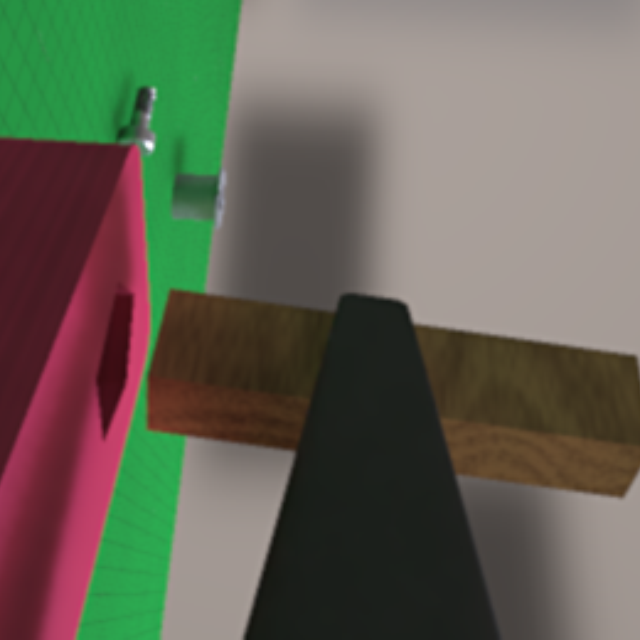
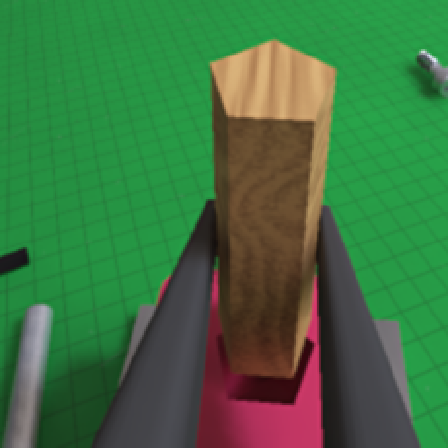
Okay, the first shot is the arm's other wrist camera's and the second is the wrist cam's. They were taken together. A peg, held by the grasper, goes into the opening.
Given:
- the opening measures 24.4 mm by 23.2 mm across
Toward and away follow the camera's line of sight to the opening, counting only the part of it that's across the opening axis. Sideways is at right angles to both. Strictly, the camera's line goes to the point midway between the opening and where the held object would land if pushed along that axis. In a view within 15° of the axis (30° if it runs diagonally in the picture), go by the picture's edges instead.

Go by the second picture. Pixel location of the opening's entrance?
x=264, y=356

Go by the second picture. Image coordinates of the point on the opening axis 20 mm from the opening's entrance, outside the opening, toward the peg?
x=261, y=300

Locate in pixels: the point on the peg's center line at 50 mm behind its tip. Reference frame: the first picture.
x=464, y=395

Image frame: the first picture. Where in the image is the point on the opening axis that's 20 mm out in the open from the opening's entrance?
x=240, y=360

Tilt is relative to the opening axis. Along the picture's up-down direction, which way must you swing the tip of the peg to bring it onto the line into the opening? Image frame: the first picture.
Downward

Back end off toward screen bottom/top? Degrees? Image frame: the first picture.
Toward screen bottom, 5°

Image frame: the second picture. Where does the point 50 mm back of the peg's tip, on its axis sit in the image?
x=268, y=185

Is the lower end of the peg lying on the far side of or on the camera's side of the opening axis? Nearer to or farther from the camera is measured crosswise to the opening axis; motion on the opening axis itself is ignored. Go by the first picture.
far side

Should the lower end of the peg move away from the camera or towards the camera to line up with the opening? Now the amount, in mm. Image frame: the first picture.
towards, 0.7 mm

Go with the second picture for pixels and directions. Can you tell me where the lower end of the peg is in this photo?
x=263, y=332

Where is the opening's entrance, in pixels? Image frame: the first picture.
x=116, y=354

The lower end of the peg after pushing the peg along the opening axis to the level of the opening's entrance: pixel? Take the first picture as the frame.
x=118, y=349

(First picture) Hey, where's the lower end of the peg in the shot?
x=163, y=351

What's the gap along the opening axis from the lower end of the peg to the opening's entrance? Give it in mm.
7.2 mm

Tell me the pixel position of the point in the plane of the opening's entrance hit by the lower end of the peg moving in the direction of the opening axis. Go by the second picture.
x=264, y=351

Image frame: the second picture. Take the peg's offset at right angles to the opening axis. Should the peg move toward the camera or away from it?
toward

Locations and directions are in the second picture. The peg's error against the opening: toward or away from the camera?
Away
